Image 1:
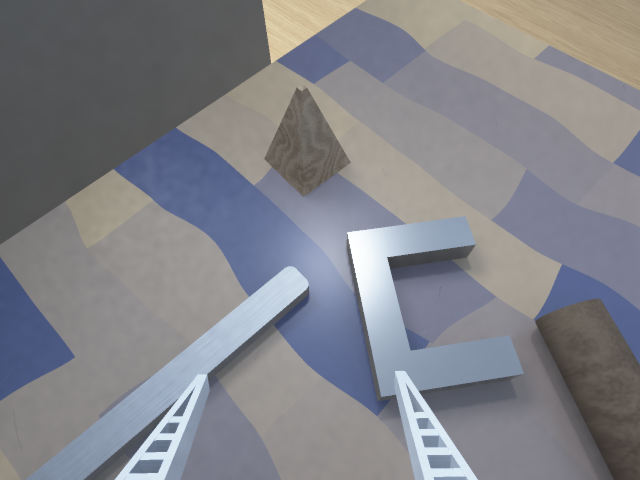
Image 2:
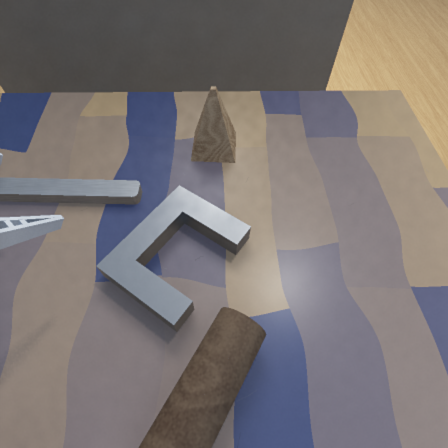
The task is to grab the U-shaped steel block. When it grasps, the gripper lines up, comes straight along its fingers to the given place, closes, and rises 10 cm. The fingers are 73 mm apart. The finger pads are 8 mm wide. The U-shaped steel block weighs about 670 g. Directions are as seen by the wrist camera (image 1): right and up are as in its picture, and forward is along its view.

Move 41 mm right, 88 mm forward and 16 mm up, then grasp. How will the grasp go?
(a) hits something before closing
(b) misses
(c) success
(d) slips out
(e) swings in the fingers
c
